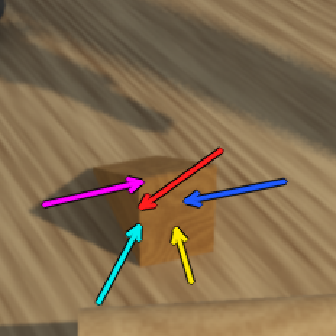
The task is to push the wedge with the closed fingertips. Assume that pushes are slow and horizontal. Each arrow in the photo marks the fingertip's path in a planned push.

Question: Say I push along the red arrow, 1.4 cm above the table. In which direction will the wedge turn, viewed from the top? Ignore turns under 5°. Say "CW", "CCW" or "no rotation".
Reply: CCW
